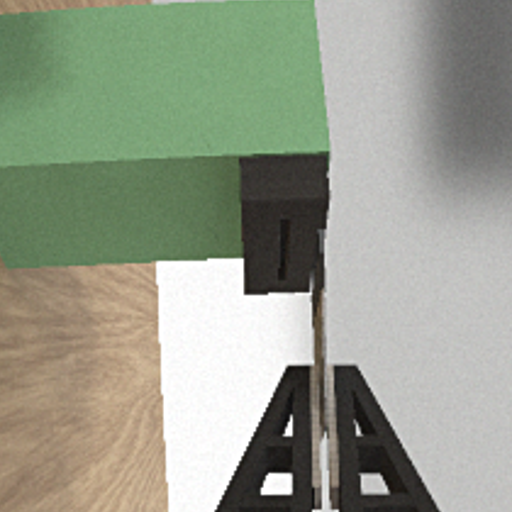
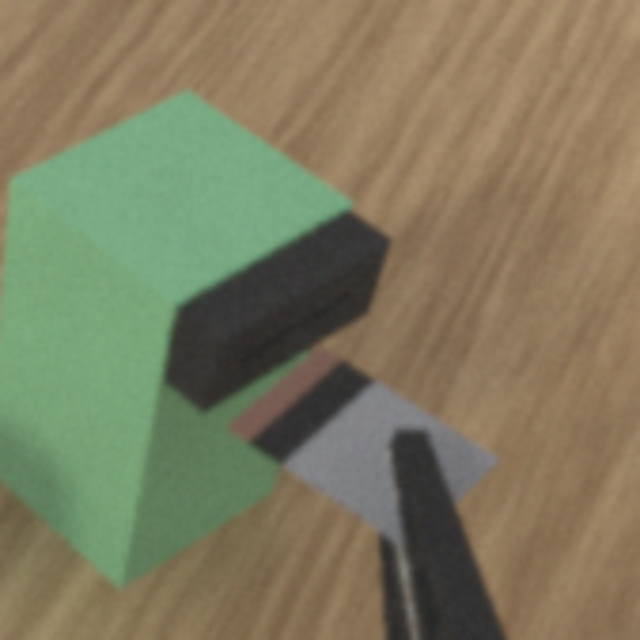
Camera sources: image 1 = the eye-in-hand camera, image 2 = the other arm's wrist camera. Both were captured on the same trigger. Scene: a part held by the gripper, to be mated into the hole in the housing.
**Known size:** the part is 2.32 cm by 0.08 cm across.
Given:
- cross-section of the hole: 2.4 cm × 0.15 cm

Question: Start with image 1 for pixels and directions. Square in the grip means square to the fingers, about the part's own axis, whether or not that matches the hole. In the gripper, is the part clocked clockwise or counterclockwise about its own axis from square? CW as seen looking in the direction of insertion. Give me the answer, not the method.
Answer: clockwise
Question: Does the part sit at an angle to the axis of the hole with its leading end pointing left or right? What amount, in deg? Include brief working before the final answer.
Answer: Leading end at (316, 253)
30 mm back along its center line: (321, 428)
If it were straight, that would be at (331, 422)
The difference has a component of 9.9 px left
At about 6.29 px/mm, that's 9.9 / 6.29 = 1.6 mm
Its back end leans asin(1.6 / 30) = 3° that way, so its leading end points right
Answer: 3° right
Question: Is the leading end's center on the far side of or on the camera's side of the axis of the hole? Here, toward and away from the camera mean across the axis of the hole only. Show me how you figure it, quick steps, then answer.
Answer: Image 1: leading end at (316, 253), hole at (283, 251)
Image 2: leading end at (274, 386), hole at (299, 326)
Let g be the gap along the axis, d the offset away from image 1's camera, and s the offset to the right in image 1
s ≈ 6.0 mm
In image 1 it looks 0.7 mm out along the axis: 0.88 g + 0.47 d - 0.01 s = 0.7
In image 2 it looks 8.9 mm across the axis (down is positive): -0.77 d - 0.64 s = 8.9
Solving: g = 9.7 mm, d = -16.5 mm
Answer: camera's side
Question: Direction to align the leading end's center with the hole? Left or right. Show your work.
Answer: Leading end at (316, 253), hole at (283, 251)
Gap along the axis ≈ 9.6 mm
Pushed straight in, it lands at (312, 205)
Its miss has a component of 32.5 px right
Scale that way ≈ 5.45 px/mm
Offset = 32.5 / 5.45 = 6.0 mm
Answer: left
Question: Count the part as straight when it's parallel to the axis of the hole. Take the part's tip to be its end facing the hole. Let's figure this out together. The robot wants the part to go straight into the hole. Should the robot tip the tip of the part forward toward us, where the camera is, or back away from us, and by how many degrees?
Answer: Back away from us, 8 degrees.
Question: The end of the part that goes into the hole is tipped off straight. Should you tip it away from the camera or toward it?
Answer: away
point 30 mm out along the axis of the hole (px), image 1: (294, 400)
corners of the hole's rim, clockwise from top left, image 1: (280, 220), (289, 220), (285, 279), (278, 279)
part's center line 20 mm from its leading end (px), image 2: (387, 460)
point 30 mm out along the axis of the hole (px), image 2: (448, 437)
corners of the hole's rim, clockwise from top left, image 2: (246, 355), (353, 291), (351, 299), (244, 363)
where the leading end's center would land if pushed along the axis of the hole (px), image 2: (227, 350)
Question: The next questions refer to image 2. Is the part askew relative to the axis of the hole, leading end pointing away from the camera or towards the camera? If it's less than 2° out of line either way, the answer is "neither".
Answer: towards
